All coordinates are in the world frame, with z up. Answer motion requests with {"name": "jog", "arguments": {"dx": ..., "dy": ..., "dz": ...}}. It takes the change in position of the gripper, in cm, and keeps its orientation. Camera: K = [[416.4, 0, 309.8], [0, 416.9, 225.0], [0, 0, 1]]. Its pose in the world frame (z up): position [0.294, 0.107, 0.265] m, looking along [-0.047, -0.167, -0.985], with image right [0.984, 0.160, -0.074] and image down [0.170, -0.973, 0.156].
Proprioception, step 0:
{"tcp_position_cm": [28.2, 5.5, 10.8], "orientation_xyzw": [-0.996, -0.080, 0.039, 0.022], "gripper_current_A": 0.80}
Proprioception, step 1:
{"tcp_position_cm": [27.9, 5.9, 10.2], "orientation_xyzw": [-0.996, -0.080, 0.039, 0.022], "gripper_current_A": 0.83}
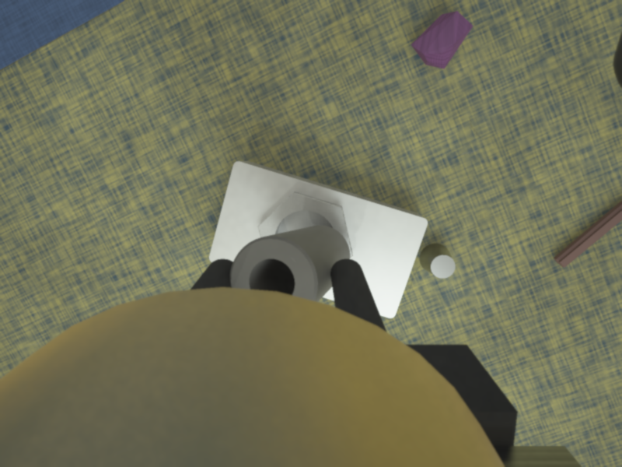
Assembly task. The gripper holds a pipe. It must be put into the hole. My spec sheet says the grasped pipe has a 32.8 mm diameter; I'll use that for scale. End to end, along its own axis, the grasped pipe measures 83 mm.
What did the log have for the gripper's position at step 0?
[28.2, 5.5, 10.8]
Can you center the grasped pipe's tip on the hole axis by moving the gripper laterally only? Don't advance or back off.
{"name": "jog", "arguments": {"dx": -1.0, "dy": 0.4, "dz": 0.0}}
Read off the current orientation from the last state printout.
[-0.996, -0.080, 0.039, 0.022]
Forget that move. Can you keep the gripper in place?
{"name": "jog", "arguments": {"dx": 0.0, "dy": 0.0, "dz": 0.0}}
